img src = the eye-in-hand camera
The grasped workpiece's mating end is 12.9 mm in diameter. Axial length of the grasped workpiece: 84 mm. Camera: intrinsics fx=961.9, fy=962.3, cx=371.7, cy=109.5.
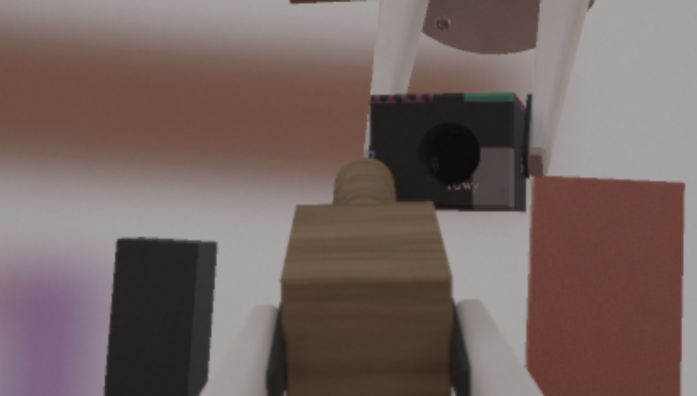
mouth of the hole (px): (448, 153)
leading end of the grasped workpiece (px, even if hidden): (364, 184)
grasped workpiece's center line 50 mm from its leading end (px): (366, 267)
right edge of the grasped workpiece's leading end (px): (386, 182)
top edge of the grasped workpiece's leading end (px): (364, 162)
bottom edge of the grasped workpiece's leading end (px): (364, 206)
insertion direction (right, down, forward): [0.25, 0.12, 0.96]
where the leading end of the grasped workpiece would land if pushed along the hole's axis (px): (366, 185)
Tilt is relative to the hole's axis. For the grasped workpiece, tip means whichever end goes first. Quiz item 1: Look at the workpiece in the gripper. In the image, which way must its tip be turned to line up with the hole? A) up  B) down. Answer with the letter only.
B
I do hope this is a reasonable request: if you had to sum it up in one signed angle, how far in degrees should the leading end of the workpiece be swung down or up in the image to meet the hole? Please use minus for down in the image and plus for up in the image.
-18.7°
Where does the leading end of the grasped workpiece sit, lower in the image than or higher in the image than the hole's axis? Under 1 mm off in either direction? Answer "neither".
lower
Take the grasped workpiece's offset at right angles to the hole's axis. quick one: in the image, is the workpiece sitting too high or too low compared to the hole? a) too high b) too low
b
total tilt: 24.1 deg
